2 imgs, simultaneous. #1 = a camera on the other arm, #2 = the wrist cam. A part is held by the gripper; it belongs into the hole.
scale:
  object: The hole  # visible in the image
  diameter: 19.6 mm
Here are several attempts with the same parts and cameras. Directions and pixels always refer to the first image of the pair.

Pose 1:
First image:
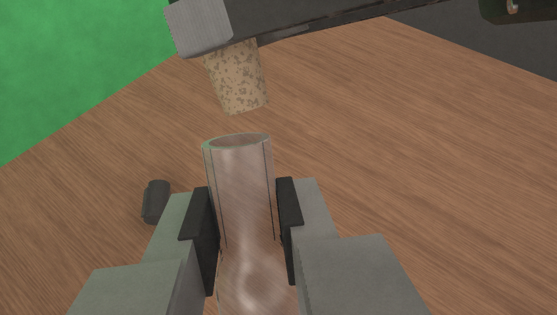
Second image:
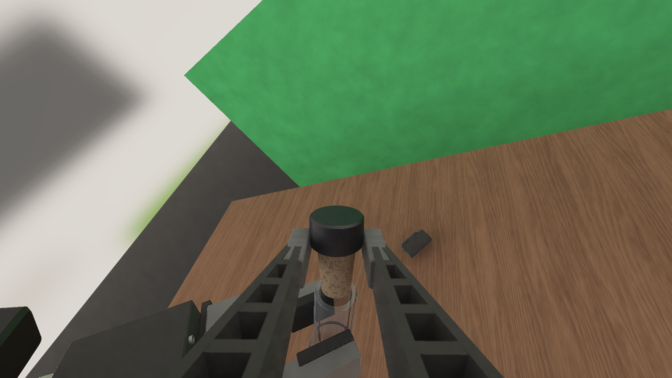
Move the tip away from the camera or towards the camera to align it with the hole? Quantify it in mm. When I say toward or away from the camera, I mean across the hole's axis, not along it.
3.2 mm away

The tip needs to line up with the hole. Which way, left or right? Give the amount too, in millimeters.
5.6 mm left

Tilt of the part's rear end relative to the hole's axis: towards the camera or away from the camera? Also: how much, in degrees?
2° away

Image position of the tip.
[247, 108]

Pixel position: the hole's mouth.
[235, 139]

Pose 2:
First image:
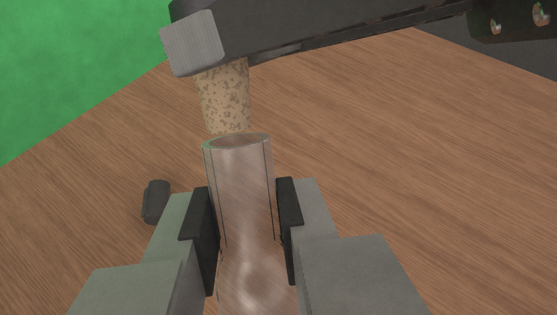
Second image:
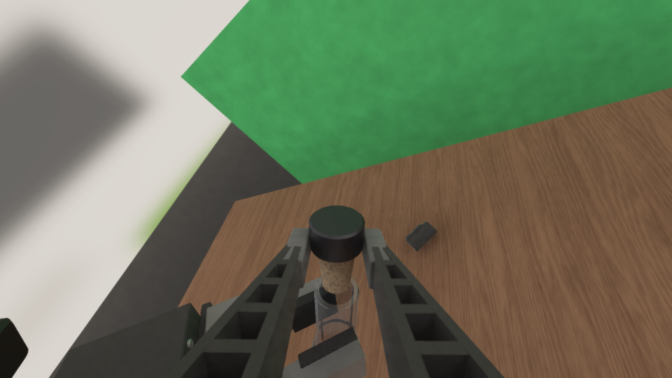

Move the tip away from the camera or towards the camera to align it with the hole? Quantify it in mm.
0.7 mm towards

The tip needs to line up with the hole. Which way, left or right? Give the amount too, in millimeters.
1.6 mm right

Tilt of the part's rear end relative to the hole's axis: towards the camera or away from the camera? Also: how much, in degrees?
0°

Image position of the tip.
[229, 129]

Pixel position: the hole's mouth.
[235, 139]

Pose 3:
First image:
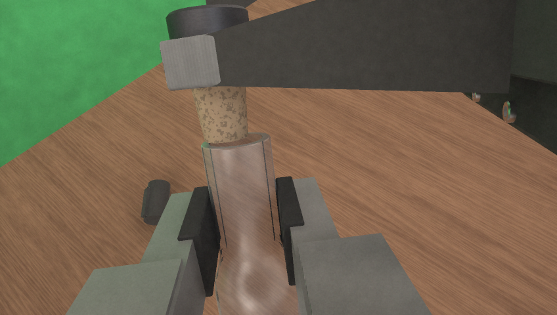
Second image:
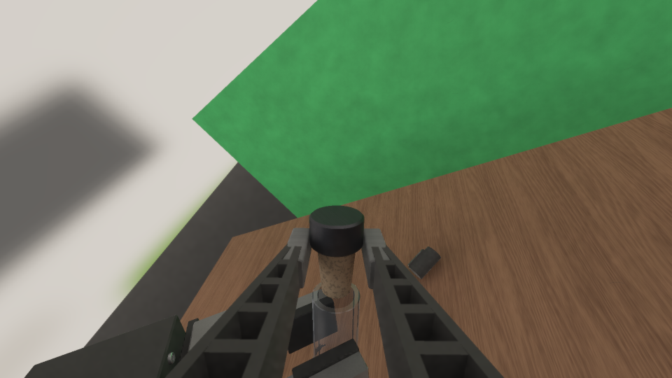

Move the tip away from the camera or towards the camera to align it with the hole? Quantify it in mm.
1.8 mm towards

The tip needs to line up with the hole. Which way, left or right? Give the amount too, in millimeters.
3.2 mm right

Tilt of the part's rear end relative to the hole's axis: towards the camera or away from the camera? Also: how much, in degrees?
0°

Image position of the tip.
[226, 137]

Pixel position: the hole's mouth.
[235, 139]
